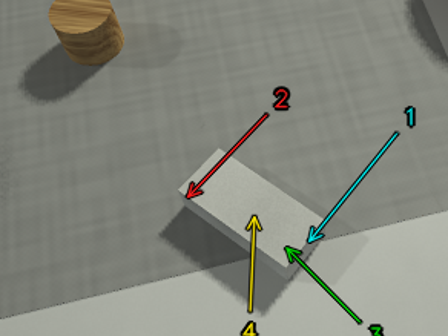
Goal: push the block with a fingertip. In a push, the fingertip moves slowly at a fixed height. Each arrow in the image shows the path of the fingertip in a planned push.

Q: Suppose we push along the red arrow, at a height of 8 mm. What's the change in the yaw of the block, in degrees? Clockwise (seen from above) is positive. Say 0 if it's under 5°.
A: -47
